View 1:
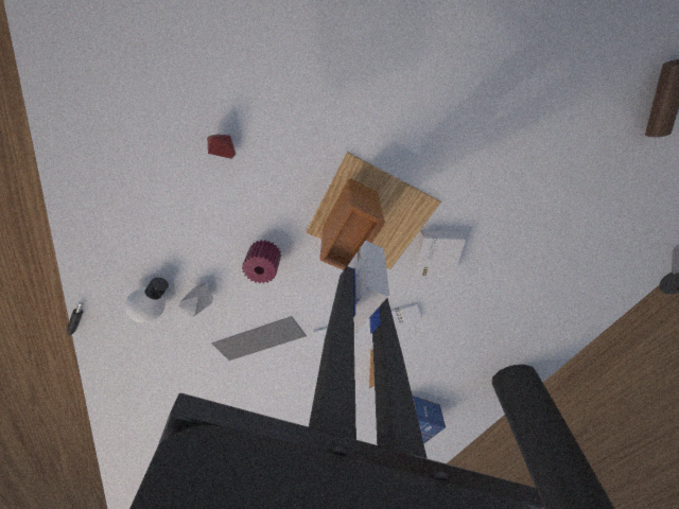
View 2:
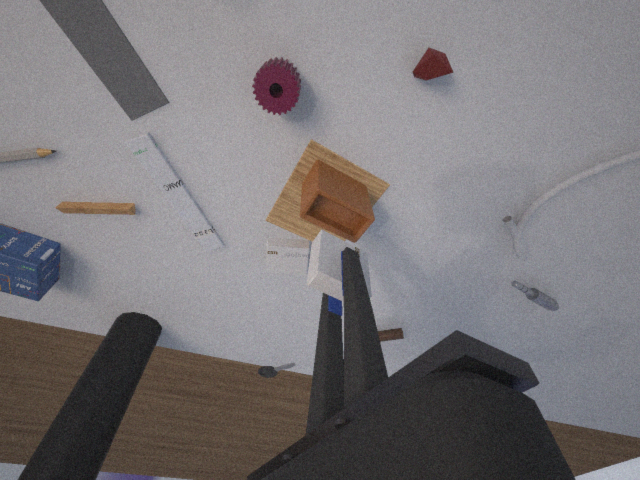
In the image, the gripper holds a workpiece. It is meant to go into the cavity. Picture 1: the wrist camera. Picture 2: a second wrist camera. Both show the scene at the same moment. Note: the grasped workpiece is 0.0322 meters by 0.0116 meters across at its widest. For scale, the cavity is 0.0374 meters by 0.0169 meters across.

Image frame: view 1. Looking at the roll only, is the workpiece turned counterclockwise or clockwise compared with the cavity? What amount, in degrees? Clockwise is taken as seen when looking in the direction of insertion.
0 degrees
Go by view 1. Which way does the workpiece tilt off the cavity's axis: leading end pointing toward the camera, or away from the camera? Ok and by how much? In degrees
4 degrees toward
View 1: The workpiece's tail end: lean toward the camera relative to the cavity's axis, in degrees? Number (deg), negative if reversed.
-4
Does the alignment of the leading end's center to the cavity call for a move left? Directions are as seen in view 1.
Yes
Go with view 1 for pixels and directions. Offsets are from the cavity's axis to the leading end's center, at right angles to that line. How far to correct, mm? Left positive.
4.6 mm
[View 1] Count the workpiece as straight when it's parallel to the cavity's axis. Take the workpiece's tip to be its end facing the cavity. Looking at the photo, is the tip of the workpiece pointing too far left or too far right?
It's pointing too far right.
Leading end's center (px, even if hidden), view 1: (360, 263)
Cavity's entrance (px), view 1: (351, 241)
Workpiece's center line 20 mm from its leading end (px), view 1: (360, 287)
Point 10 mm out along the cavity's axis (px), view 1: (351, 250)
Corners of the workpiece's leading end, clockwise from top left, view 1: (366, 241), (381, 248), (355, 284), (340, 278)
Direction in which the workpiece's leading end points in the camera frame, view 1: [0.03, -0.63, 0.77]
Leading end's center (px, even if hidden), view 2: (339, 247)
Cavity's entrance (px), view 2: (337, 218)
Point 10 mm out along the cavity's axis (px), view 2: (338, 227)
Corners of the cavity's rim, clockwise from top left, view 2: (319, 195), (368, 220), (353, 238), (306, 215)
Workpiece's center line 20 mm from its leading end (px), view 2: (339, 269)
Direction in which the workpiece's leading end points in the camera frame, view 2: [0.05, -0.61, 0.79]
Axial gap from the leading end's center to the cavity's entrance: 24.4 mm
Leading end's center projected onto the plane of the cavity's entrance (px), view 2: (337, 223)
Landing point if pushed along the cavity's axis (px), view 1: (358, 241)
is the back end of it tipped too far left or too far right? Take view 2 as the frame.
left
